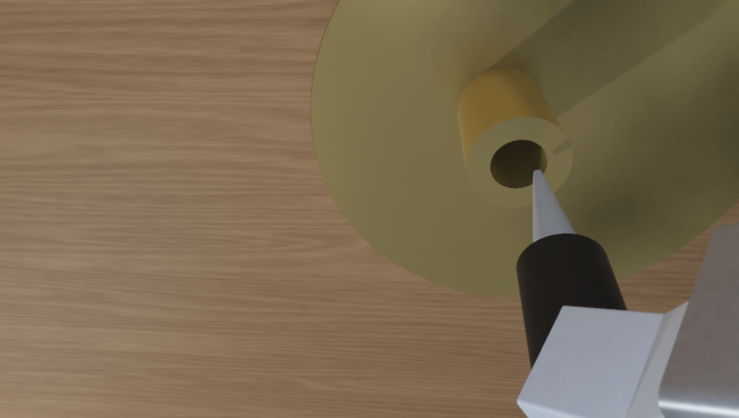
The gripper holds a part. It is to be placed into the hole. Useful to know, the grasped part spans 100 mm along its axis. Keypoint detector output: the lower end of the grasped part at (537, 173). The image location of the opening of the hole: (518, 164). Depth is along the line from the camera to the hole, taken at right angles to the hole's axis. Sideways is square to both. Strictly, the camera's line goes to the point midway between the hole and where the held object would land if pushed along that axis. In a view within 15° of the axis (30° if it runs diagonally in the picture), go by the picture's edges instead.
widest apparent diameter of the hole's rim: 58 px
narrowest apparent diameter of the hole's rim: 47 px
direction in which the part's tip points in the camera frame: [0.13, -0.60, 0.79]
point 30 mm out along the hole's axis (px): (541, 232)
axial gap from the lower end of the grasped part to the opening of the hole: 4.2 mm
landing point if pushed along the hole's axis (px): (534, 165)
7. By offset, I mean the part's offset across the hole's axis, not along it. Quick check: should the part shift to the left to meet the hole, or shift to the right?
It should shift to the left.
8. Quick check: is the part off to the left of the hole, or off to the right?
It's off to the right.
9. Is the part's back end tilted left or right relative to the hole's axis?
left
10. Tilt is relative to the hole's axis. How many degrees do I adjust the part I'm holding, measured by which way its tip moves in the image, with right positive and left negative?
-3.7°
